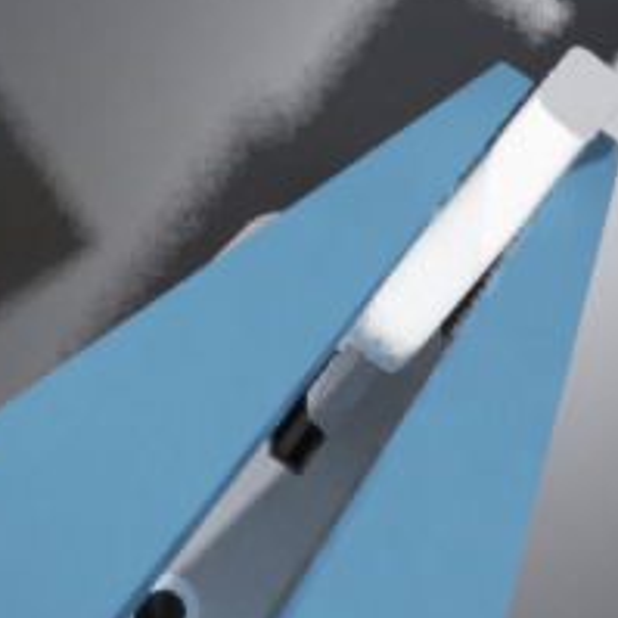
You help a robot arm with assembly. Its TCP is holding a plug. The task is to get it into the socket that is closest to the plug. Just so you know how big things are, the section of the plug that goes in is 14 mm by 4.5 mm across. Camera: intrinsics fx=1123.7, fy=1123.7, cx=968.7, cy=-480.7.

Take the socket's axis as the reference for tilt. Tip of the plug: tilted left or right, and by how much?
Left by 4°
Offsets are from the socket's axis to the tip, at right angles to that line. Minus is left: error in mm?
0.7 mm
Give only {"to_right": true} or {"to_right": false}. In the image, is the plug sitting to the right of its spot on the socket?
{"to_right": true}
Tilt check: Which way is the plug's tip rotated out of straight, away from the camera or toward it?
The tip is rotated 3° toward the camera.
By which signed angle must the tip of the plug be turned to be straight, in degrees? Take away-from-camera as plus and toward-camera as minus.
+3°
